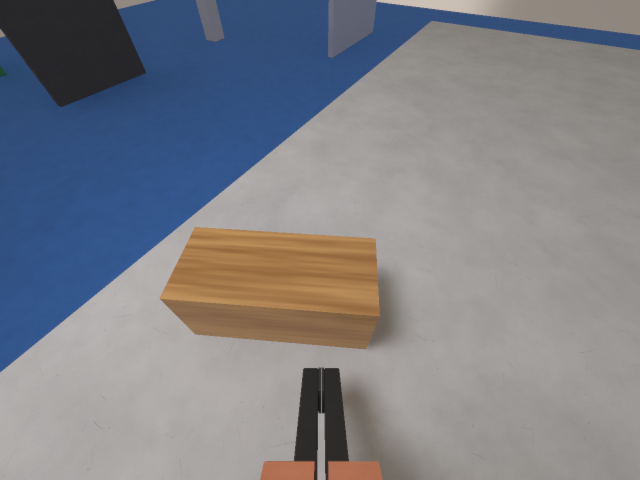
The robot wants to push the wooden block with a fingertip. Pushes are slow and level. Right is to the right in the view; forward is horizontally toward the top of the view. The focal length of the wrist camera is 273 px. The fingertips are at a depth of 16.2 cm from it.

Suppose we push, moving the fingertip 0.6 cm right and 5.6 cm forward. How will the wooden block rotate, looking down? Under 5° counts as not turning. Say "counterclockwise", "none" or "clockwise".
counterclockwise

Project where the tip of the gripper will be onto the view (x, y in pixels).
(329, 292)

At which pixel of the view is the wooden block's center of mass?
(281, 288)

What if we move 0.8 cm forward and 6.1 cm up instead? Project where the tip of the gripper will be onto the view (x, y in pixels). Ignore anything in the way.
(320, 324)

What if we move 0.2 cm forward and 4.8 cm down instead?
(321, 390)
